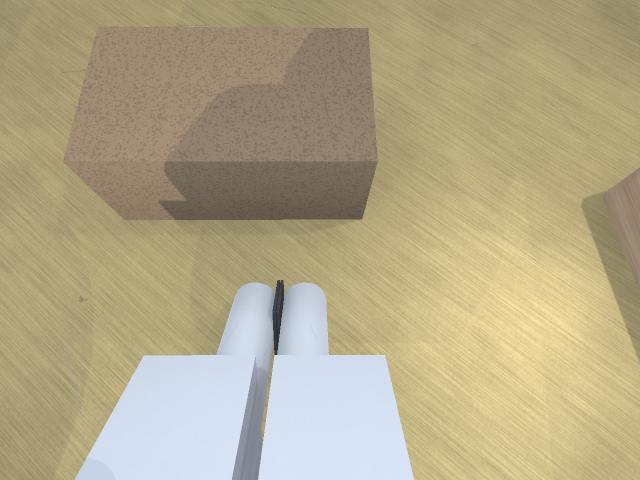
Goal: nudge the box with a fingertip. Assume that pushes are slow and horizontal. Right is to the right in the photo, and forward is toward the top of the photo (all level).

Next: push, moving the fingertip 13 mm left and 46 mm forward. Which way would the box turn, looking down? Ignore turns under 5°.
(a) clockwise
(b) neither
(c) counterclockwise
b

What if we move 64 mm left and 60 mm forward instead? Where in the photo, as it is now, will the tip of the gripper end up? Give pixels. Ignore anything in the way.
(109, 138)

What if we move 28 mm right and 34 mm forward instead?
(366, 202)

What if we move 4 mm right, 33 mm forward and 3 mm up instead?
(297, 203)
